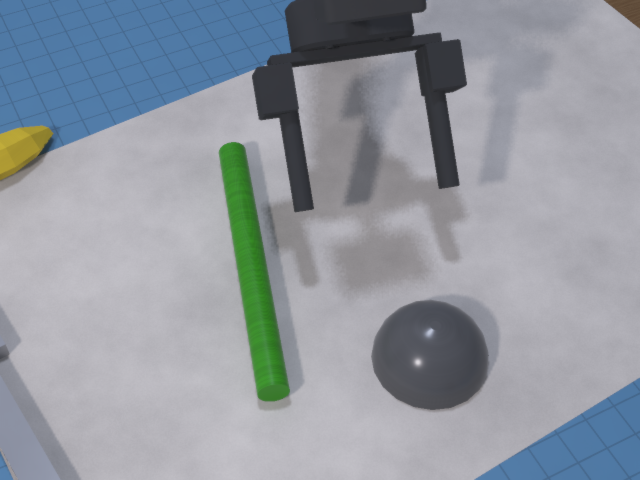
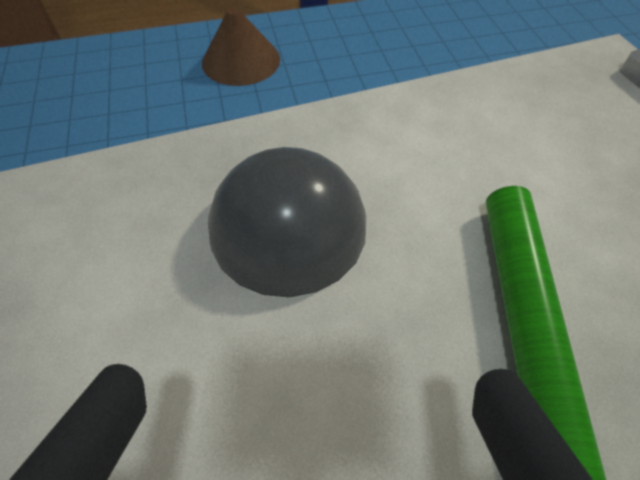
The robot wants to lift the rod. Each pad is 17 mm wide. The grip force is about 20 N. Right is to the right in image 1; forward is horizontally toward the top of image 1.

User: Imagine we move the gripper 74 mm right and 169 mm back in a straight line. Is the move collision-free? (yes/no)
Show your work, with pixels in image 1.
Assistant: Path of the gripper's tip: (377, 199) to (538, 457)
Height above the table: 50 mm to 50 mm
Nothing is in the way.
Answer: yes
